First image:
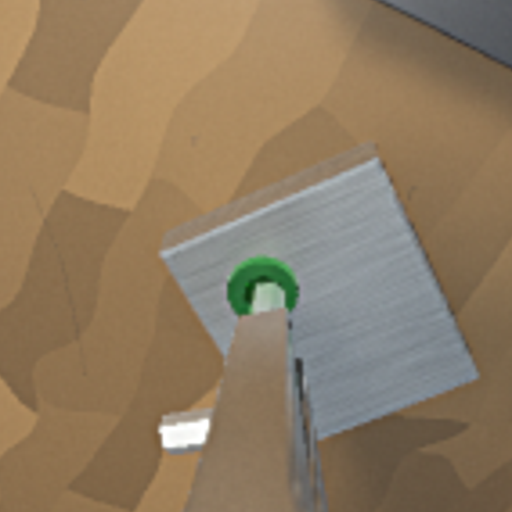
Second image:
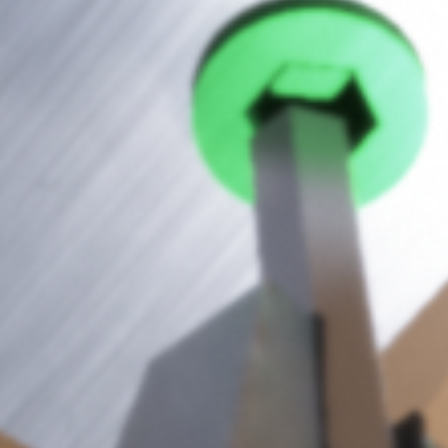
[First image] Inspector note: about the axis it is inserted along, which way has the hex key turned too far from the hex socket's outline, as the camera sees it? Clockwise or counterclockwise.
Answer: clockwise

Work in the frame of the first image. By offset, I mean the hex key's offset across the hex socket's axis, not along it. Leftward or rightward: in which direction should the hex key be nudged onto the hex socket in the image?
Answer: Leftward

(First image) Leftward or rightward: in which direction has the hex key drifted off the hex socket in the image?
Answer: Rightward

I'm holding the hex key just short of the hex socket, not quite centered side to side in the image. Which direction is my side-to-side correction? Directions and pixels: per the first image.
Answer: Leftward.

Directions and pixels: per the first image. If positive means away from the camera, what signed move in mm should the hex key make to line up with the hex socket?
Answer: +0.7 mm
